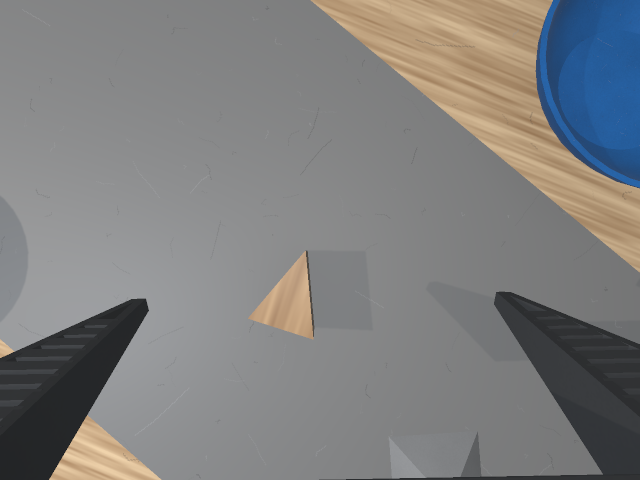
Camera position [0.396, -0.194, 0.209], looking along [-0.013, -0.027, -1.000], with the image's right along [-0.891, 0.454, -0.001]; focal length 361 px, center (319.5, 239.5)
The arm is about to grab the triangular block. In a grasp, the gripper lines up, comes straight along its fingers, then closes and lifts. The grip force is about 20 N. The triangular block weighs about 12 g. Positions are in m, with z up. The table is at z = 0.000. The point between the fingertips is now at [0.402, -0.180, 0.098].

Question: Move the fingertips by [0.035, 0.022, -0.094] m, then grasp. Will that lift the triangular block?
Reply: No.

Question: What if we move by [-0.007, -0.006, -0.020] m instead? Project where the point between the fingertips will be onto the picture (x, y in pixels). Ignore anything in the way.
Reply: [329, 269]

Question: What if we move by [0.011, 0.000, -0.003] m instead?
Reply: [289, 316]
